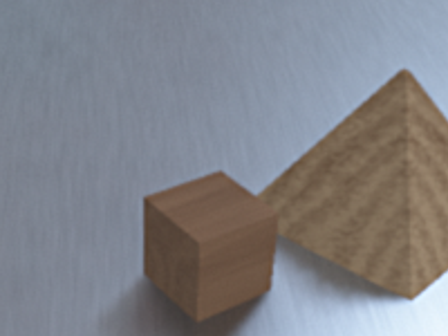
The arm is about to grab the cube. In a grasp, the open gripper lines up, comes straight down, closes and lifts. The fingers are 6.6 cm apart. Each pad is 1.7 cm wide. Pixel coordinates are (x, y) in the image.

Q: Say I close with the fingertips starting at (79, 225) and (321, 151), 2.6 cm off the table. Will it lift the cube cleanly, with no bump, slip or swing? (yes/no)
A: no
